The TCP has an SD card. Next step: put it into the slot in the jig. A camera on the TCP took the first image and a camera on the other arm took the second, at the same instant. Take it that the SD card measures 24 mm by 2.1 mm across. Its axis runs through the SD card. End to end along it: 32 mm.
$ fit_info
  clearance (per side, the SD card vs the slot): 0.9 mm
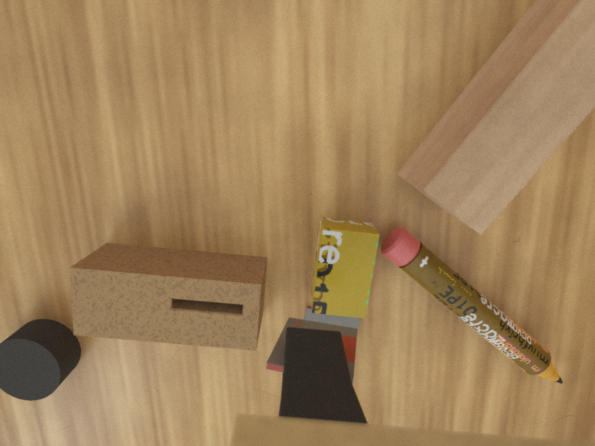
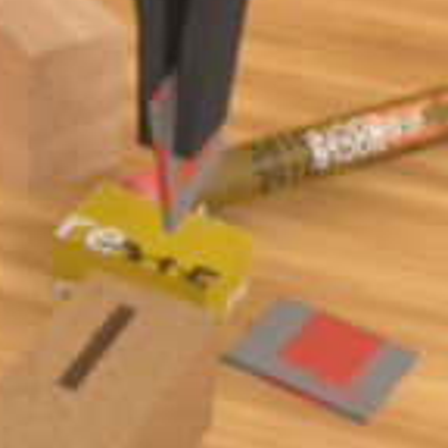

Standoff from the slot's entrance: 7 mm
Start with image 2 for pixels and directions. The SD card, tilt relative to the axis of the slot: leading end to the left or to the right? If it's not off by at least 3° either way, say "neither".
Right
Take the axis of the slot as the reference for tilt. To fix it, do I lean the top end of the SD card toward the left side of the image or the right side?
Right side
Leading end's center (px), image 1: (322, 325)
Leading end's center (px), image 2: (194, 192)
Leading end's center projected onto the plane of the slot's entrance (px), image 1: (321, 315)
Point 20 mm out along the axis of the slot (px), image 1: (193, 336)
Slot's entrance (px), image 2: (97, 343)
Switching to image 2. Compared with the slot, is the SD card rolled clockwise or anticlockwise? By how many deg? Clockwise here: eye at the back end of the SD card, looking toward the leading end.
0°
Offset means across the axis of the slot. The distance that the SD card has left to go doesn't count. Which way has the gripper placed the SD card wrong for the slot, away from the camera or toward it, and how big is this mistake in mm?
Away from the camera, 38 mm.
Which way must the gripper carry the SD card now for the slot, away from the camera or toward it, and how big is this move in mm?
Toward the camera, 38 mm.
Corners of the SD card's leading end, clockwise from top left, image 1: (289, 317), (357, 328), (356, 334), (288, 322)
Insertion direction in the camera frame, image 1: [0.01, -0.26, 0.97]
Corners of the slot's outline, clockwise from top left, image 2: (119, 300), (138, 307), (73, 389), (54, 382)
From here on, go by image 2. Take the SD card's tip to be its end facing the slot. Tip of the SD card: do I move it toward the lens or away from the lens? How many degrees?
Toward the lens, 8°
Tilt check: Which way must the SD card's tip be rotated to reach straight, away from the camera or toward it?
The tip must be rotated 8° toward the camera.
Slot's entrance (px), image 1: (207, 307)
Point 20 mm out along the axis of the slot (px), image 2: (102, 255)
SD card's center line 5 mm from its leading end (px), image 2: (192, 173)
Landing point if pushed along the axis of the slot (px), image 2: (191, 222)
